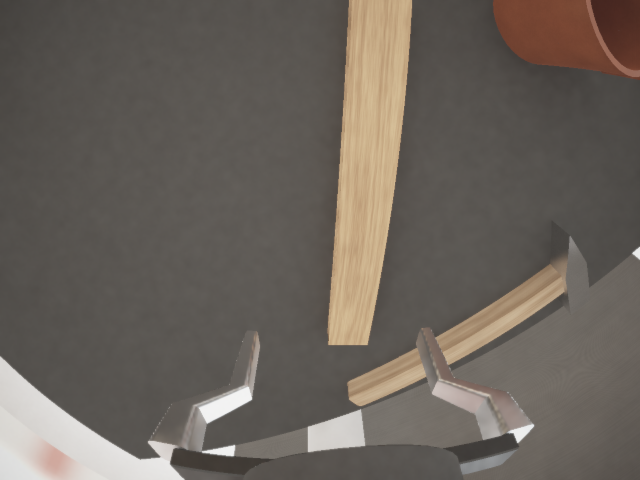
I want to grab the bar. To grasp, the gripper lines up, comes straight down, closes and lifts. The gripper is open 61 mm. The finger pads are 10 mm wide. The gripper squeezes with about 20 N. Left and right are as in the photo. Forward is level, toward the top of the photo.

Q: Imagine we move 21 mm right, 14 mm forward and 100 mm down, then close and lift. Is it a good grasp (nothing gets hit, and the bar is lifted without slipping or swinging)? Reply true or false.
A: false
